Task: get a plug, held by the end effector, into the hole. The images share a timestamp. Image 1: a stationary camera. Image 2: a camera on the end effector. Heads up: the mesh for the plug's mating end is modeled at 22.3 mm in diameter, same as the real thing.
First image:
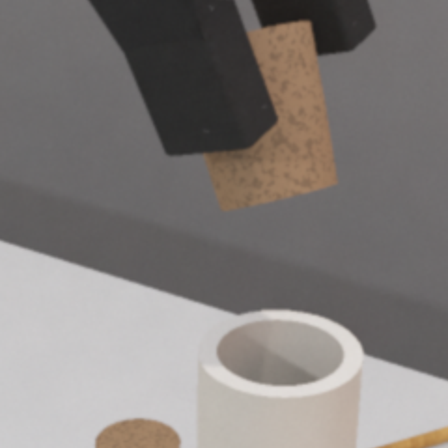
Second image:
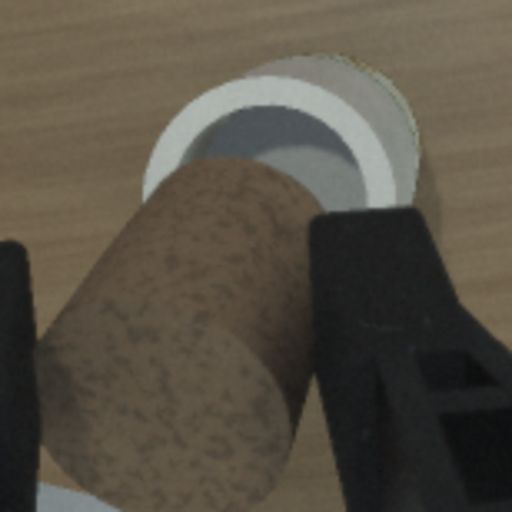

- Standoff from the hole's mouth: 30.3 mm
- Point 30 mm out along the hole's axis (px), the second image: (239, 231)
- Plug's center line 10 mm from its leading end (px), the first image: (265, 139)
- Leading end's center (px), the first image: (279, 196)
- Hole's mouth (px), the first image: (280, 351)
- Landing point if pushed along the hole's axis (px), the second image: (269, 215)
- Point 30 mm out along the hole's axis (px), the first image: (286, 200)
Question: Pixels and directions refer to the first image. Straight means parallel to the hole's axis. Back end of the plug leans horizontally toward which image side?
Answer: Left
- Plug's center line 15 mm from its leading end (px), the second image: (196, 333)
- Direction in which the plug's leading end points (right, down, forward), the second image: [0.25, -0.41, 0.88]
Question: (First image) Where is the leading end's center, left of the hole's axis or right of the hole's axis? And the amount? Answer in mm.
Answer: 1.2 mm left
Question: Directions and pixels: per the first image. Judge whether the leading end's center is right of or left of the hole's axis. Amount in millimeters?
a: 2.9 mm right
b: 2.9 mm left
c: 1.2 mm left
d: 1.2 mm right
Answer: c
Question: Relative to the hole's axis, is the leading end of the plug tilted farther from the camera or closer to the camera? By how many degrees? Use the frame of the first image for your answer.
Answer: 23° closer
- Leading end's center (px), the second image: (240, 245)
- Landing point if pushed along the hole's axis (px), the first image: (273, 349)
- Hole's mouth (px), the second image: (268, 203)
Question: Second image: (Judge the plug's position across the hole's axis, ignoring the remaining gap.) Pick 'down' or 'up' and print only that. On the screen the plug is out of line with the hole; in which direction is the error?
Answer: down
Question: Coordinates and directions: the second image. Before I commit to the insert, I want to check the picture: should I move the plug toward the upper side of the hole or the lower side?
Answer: Move it toward the upper side in the picture.
